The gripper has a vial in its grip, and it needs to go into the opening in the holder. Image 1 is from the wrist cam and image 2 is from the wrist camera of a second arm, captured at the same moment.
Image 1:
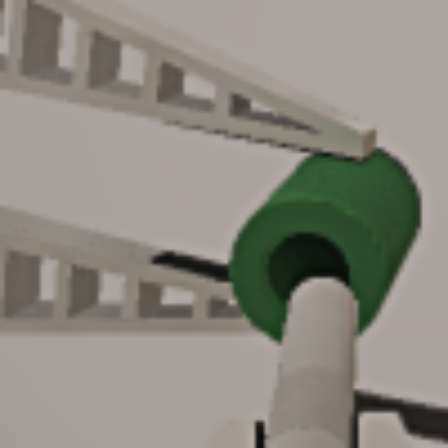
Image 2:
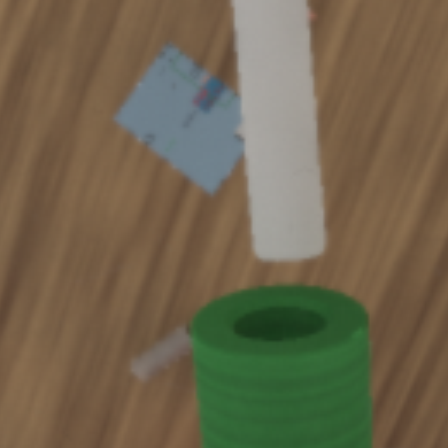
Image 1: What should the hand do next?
Swing the vial's tail end 10° left, pivoting on its leading end. Shift the vial 3.8 mm left and 2.2 mm toward the top of the picture. Then push it straight in.
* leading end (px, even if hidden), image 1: [322, 307]
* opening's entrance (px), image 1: [306, 275]
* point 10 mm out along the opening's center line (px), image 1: [291, 297]
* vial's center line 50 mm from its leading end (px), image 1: [309, 445]
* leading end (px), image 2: [290, 254]
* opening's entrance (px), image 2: [279, 317]
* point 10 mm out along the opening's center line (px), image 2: [275, 246]
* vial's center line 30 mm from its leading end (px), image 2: [272, 26]
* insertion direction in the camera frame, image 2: [0.02, 0.96, 0.29]
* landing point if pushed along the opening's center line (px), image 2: [293, 304]
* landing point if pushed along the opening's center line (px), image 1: [332, 291]

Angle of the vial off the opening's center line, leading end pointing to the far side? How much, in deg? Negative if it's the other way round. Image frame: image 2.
-10

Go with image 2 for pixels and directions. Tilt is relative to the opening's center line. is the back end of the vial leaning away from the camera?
yes
